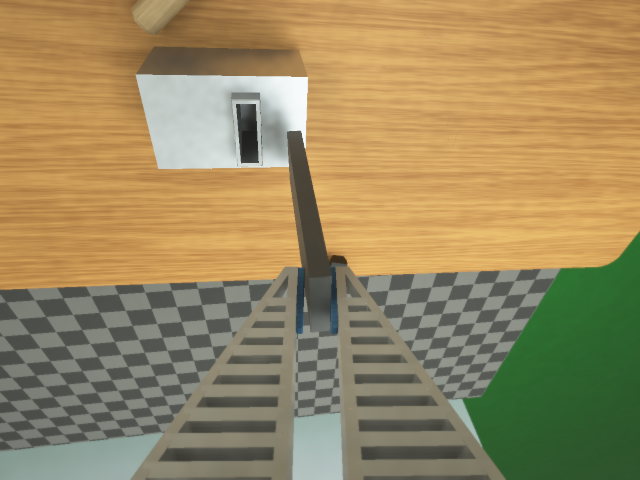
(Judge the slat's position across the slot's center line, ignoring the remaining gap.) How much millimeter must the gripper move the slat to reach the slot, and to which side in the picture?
22.2 mm to the left
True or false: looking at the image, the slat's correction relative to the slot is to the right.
False
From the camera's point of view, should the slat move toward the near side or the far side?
Toward the near side.
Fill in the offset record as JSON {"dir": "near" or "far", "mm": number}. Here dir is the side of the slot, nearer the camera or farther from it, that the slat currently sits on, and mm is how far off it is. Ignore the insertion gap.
{"dir": "far", "mm": 10.6}
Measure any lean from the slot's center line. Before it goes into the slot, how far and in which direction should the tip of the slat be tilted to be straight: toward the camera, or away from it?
2° away from the camera
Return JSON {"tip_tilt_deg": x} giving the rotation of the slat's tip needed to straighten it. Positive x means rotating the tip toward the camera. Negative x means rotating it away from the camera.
{"tip_tilt_deg": -2}
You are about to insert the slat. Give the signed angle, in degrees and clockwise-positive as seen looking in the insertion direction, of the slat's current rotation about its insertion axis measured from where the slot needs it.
-3°
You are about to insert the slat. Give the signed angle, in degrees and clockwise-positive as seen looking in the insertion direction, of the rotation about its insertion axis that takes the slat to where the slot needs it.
+3°
